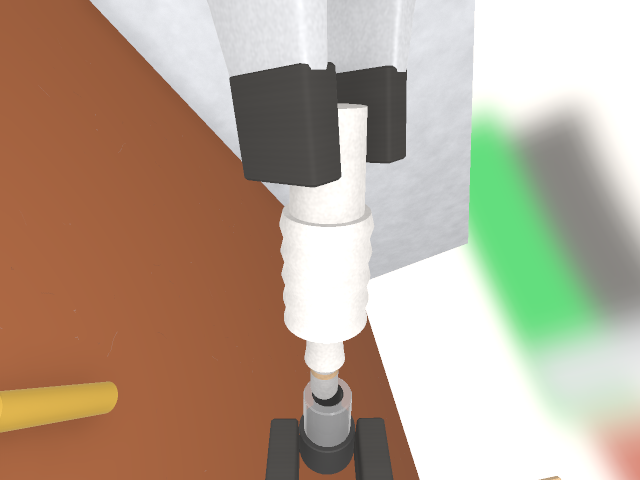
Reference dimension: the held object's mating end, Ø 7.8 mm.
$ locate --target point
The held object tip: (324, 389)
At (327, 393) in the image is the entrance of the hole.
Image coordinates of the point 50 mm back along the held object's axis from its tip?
(326, 232)

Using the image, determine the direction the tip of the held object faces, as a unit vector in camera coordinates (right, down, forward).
[-0.01, 0.91, 0.42]

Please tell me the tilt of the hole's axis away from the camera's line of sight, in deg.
41.2°

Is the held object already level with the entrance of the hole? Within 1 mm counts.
yes

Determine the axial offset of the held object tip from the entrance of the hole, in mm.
0.3 mm

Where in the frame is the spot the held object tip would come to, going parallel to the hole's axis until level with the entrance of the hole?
(324, 390)

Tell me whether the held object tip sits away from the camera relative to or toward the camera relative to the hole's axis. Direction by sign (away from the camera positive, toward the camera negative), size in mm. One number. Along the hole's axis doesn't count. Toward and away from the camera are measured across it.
0.8

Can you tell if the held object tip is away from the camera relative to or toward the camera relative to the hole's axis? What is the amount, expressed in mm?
away, 0.8 mm

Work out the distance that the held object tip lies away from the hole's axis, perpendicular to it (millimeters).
1.3 mm
